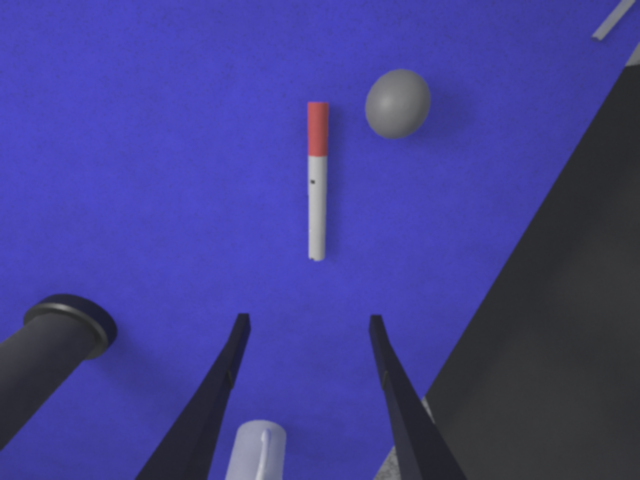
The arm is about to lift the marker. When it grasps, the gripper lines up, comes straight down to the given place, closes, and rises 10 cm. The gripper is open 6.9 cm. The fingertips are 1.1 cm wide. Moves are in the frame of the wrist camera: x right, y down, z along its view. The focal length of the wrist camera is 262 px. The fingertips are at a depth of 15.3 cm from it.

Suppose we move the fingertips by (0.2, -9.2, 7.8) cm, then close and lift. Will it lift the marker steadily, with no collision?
No.

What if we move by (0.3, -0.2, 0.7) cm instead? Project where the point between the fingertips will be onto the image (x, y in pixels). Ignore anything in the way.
(315, 315)

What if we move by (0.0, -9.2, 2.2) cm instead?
(311, 173)

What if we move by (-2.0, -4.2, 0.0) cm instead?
(275, 250)

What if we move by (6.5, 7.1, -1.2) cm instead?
(430, 460)

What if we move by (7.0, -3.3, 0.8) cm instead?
(424, 264)

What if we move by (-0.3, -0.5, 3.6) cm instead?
(308, 298)

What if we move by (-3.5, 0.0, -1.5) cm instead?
(242, 330)

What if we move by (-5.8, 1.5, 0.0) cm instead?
(211, 348)
